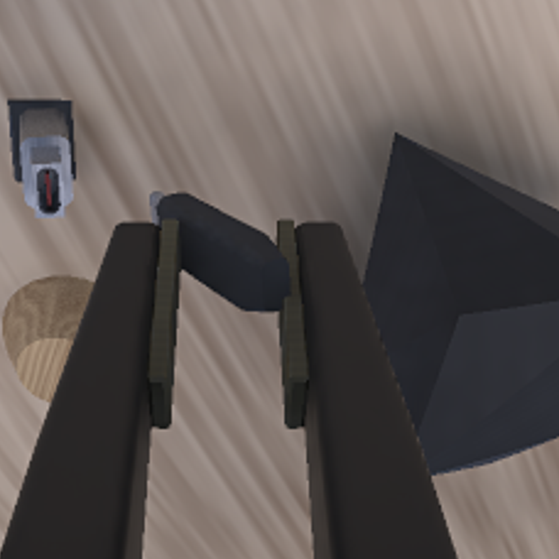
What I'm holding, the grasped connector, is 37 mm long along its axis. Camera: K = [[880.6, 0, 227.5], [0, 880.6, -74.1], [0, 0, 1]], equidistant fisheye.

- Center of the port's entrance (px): [48, 191]
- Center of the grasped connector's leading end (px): [157, 214]
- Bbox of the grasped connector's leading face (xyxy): [148, 190, 166, 237]
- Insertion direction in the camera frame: [-0.23, -0.18, 0.96]
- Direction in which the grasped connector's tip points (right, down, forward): [-0.48, 0.03, 0.88]
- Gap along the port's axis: 20.8 mm
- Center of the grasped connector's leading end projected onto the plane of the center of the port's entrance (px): [139, 161]
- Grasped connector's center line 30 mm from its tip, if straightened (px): [193, 316]
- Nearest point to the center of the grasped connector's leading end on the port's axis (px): [54, 248]

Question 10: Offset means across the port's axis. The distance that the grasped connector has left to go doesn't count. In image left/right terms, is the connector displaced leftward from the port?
No

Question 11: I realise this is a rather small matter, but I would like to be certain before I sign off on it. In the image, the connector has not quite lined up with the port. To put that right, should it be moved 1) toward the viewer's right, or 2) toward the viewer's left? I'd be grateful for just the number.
2

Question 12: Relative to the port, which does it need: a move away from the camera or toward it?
away

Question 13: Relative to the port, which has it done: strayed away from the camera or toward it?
toward

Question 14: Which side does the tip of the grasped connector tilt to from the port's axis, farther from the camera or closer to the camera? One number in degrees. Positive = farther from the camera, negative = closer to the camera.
9

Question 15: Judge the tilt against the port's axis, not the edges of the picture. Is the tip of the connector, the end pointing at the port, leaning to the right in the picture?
No

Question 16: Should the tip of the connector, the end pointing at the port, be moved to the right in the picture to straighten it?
Yes
